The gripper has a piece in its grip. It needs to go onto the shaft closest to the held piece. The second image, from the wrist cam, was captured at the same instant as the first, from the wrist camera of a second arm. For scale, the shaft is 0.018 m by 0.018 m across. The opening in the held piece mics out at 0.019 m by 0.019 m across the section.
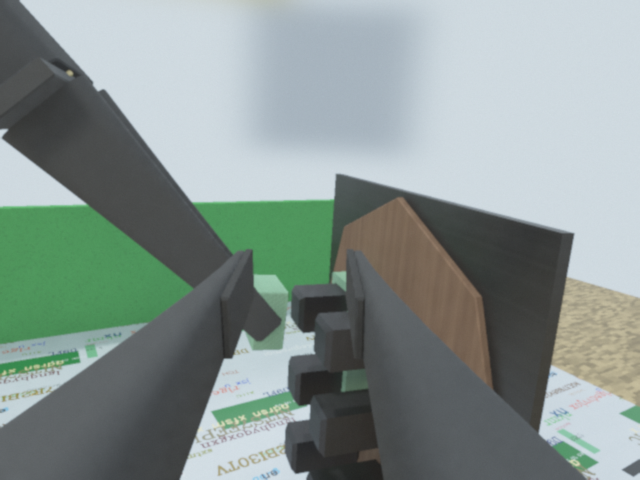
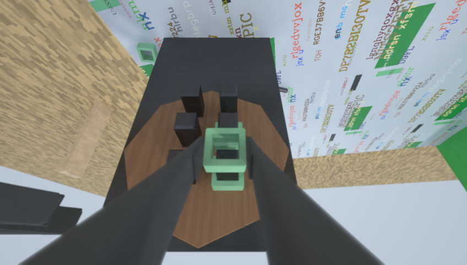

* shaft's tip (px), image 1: (294, 308)
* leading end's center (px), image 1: (278, 310)
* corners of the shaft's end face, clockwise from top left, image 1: (291, 290), (299, 300), (297, 328), (290, 317)
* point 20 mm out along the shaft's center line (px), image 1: (253, 311)
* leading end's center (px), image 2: (225, 153)
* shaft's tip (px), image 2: (227, 158)
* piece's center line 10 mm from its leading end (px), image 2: (225, 148)
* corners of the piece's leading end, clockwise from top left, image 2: (208, 137), (244, 137), (245, 172), (205, 172)
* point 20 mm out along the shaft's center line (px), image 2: (226, 146)
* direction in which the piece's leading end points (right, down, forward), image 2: [-0.01, 0.49, 0.87]
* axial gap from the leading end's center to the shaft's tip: 8 mm
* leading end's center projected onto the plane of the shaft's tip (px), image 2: (226, 158)
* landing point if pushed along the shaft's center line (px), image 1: (295, 309)

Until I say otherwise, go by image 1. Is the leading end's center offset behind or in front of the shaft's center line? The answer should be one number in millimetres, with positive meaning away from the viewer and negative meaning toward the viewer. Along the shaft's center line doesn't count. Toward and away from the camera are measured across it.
-1

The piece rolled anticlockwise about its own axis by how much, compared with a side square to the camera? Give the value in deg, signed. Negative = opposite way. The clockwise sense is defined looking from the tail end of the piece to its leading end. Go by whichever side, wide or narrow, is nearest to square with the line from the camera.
-21.0

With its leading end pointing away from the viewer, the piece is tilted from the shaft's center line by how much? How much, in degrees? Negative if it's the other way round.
1.0

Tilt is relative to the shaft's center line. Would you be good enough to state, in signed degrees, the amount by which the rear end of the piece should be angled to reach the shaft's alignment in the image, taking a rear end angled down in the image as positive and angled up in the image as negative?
+3.4°

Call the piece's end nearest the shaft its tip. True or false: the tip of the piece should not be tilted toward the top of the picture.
False
